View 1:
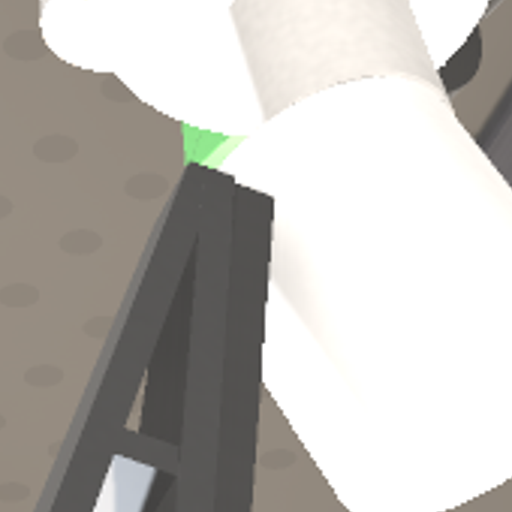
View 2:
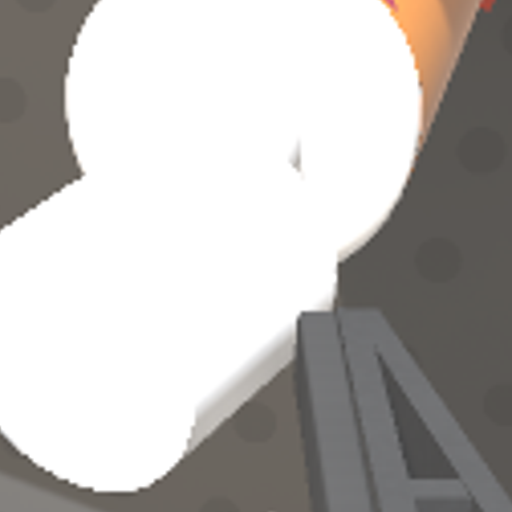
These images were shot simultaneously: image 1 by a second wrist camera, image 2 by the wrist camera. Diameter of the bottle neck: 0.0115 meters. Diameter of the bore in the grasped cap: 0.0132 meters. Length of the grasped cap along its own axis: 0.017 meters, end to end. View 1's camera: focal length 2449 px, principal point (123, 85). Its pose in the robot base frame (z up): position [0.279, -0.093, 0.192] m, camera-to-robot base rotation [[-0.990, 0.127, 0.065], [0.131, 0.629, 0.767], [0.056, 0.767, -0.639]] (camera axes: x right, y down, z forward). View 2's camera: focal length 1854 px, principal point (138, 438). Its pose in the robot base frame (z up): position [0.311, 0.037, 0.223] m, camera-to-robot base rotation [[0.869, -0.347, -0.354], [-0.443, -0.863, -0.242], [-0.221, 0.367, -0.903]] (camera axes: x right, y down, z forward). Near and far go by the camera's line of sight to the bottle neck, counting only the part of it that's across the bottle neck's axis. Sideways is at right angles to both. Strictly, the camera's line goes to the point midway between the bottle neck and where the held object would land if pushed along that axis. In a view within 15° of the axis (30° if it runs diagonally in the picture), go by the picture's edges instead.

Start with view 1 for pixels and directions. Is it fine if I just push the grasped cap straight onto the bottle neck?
No. Tilt the grasped cap's rear end 14° to the left and 9° toward the viewer, pivoting on its leading end. Move the grasped cap 3.0 mm to the right and 2.5 mm away from the viewer. Then push it straight on.
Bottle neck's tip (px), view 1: (360, 147)
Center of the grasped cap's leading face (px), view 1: (316, 186)
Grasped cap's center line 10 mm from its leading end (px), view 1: (409, 315)
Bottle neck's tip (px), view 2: (180, 210)
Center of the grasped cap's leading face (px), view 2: (222, 245)
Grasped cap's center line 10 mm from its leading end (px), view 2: (136, 311)
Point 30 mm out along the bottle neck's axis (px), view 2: (32, 444)
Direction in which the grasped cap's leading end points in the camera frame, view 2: [0.55, -0.47, 0.69]
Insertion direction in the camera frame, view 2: [0.28, -0.51, 0.81]
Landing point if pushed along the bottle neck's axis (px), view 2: (237, 218)
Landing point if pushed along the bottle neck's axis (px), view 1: (300, 136)
